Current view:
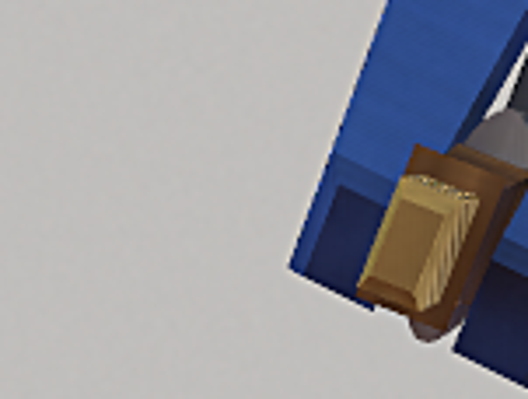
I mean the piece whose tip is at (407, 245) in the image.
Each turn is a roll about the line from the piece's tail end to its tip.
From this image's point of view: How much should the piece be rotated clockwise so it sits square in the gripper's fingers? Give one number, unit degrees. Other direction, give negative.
+5

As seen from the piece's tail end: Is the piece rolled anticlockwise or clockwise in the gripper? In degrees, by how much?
Clockwise, 5 deg

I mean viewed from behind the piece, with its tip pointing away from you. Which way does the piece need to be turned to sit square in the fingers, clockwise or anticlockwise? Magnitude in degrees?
Anticlockwise, 5 deg

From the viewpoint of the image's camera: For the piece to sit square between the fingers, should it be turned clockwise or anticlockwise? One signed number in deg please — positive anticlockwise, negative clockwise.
-5
